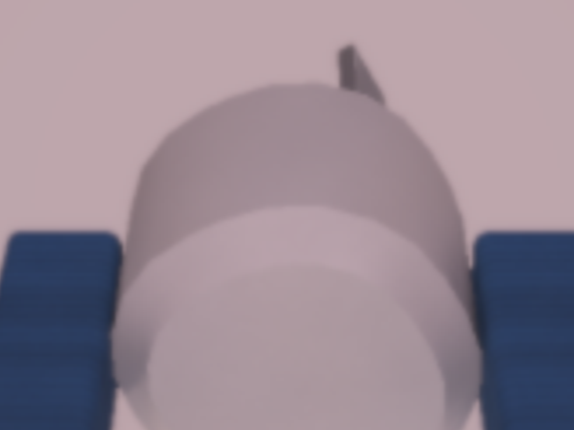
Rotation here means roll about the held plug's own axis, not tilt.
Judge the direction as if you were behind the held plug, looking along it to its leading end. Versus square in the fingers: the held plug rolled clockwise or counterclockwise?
counterclockwise
